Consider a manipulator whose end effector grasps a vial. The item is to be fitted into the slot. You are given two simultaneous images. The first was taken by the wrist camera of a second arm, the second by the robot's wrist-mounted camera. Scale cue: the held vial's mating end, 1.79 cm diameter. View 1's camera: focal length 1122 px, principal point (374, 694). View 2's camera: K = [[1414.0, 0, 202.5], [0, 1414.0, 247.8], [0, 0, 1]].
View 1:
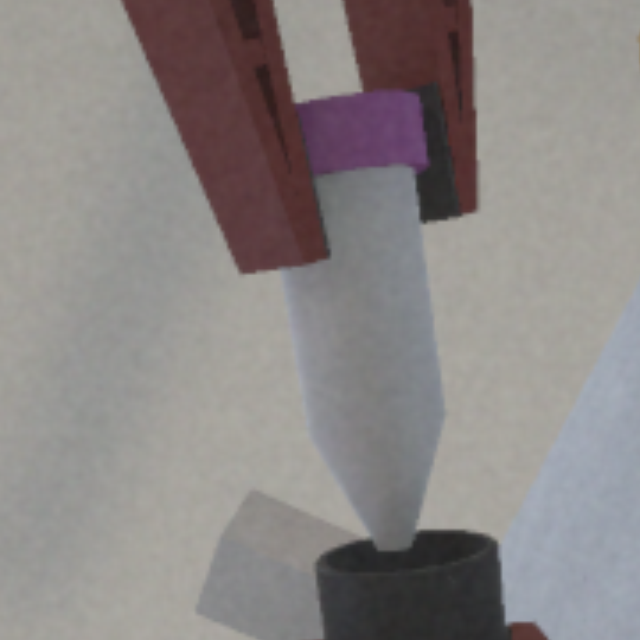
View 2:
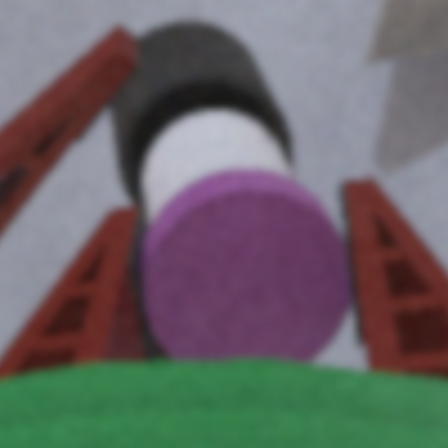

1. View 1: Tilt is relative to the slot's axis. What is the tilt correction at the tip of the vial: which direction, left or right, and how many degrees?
Left, 2°

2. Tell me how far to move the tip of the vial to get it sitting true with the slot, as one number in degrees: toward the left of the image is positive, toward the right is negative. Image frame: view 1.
2°

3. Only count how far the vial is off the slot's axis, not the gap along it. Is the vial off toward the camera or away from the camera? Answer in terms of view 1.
away from the camera

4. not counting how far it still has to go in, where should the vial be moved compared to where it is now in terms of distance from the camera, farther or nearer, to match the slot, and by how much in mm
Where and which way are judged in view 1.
nearer, 1.4 mm

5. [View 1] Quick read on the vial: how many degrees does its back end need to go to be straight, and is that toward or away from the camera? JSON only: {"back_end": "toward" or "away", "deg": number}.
{"back_end": "toward", "deg": 2}

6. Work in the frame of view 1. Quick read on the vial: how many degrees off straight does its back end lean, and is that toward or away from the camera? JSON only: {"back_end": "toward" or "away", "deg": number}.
{"back_end": "away", "deg": 2}

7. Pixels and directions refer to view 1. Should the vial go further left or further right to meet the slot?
right

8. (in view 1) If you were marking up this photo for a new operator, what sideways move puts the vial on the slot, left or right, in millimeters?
Right, 1.3 mm

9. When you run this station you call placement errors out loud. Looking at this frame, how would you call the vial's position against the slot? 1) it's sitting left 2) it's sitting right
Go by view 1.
1
